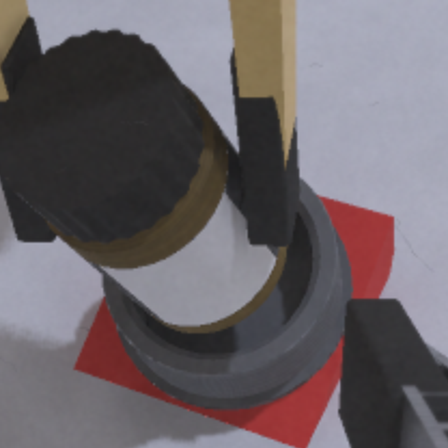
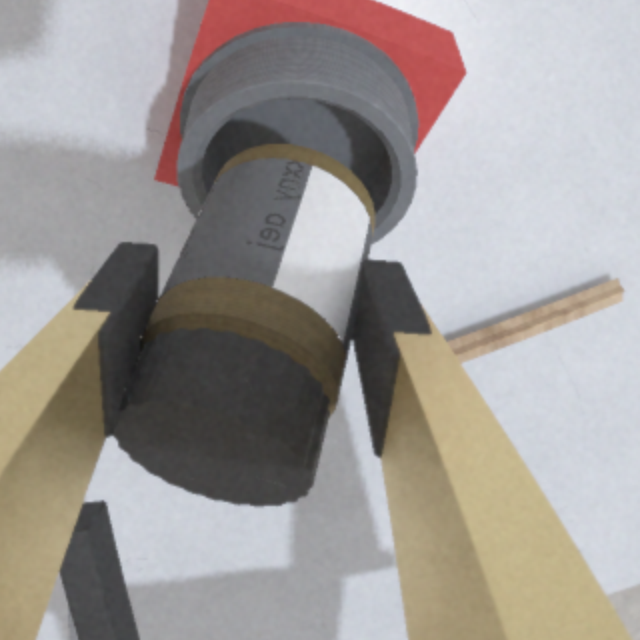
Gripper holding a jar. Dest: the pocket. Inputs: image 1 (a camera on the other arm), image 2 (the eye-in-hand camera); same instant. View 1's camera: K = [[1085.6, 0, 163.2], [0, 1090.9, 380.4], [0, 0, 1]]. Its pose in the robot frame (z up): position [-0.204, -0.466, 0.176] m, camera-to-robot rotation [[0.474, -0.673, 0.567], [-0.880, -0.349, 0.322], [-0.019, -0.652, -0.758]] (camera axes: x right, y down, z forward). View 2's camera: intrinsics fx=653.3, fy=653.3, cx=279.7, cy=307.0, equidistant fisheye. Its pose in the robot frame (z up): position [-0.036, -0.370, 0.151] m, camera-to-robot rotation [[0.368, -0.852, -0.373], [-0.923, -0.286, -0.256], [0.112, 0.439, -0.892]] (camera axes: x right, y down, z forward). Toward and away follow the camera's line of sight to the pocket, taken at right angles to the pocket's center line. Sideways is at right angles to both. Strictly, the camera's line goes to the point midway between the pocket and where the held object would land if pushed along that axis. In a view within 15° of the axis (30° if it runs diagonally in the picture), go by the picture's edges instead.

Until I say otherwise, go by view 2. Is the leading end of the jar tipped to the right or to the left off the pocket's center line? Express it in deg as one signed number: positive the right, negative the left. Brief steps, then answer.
Leading end at [294, 204]
50 mm back along its center line: [219, 430]
If it were straight, that would be at [283, 443]
The difference has a component of 64.9 px to the left
At about 6.92 px/mm, that's 64.9 / 6.92 = 9.4 mm
Its tail end leans asin(9.4 / 50) = 11° that way, so its leading end points to the right
So: 11

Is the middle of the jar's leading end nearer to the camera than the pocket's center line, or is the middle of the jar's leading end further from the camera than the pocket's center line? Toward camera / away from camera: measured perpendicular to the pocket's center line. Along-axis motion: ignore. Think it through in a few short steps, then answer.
View 2: leading end at [294, 204], pocket at [296, 183]
View 1: leading end at [211, 259], pocket at [216, 260]
Let g be the gap along the axis, d the offset away from view 2's camera, and s the offset to the right in view 2
s ≈ -0.2 mm
In view 2 it looks 4.1 mm out along the axis: 0.65 g + 0.76 d = 4.1
In view 1 it looks 0.6 mm out along the axis: 0.4 g - 0.83 d - 0.39 s = 0.6
Solving: g = 4.5 mm, d = 1.5 mm
So: further

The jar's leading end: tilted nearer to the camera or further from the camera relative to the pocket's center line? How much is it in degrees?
1 degree further
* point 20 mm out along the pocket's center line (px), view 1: [198, 219]
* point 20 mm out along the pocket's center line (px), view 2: [293, 259]
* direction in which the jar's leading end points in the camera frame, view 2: [0.23, -0.75, 0.62]
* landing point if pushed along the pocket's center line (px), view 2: [295, 189]
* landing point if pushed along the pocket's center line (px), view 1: [215, 267]
